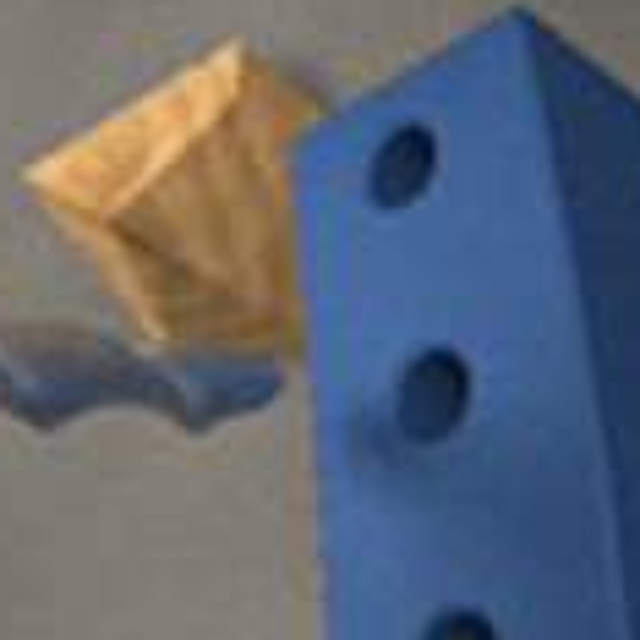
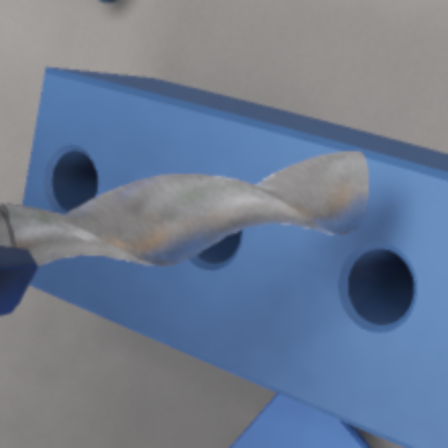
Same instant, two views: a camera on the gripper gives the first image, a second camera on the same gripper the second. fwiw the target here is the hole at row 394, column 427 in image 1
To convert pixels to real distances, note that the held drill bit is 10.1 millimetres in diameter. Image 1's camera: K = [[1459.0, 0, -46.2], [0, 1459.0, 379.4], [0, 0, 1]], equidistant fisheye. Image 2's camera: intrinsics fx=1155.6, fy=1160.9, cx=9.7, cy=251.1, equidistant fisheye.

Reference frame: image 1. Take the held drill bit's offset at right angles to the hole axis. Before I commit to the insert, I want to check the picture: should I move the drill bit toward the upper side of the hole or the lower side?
Move it toward the upper side in the picture.
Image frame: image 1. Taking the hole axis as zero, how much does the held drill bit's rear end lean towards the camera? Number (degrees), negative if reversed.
19.4
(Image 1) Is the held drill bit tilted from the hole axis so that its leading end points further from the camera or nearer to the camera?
Further
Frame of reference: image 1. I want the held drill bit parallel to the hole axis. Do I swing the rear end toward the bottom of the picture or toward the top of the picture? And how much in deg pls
7.4 degrees up
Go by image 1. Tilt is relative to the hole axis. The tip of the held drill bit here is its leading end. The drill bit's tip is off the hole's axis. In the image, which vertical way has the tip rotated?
Up
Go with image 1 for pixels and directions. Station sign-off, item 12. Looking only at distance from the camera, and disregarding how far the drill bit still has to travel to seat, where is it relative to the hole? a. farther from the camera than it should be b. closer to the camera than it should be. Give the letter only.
a
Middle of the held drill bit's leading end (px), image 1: (246, 393)
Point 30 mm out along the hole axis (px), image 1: (234, 310)
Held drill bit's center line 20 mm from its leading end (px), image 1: (144, 384)
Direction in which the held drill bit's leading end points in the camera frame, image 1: [0.66, 0.05, 0.75]
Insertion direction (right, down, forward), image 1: [0.82, 0.27, 0.51]
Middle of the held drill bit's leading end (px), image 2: (356, 191)
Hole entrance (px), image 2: (377, 287)
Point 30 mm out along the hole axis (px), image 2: (257, 305)
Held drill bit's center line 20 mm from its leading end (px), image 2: (227, 210)
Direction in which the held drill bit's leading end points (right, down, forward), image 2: [0.90, -0.14, 0.40]
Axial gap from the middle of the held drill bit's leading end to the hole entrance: 14 mm
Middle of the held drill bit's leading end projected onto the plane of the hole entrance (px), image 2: (405, 190)
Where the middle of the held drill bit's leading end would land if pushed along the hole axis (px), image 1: (332, 425)
